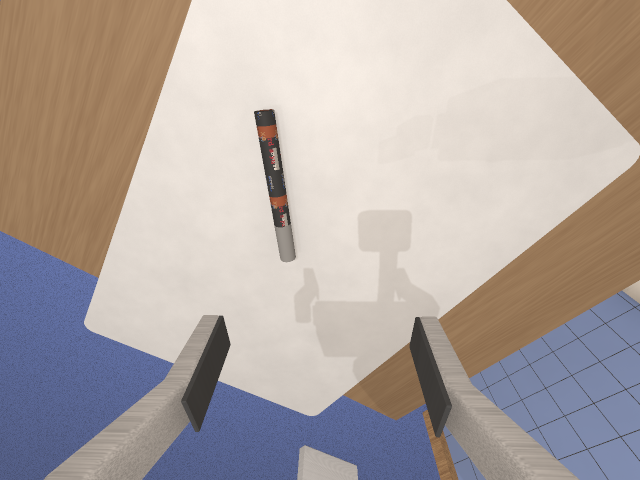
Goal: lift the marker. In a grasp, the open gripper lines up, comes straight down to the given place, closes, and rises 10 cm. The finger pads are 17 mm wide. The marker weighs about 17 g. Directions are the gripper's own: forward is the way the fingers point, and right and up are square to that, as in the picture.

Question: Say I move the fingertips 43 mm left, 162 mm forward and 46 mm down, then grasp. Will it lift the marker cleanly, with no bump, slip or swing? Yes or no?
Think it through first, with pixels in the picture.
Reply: Open fingertips: [243, 234] and [320, 234]
Their height above the table: 8 mm
Way in: clear.
The fingers overlap it by 8 mm from their tips.
Width at the pads: 16 mm
Once gripped, the pads press on it about 5° from head-on.
Weight: about 17 g
Center of mass: [277, 194], 41 mm horizontally from the middle of where it's gripped
The pads can hold that.
Answer: Yes
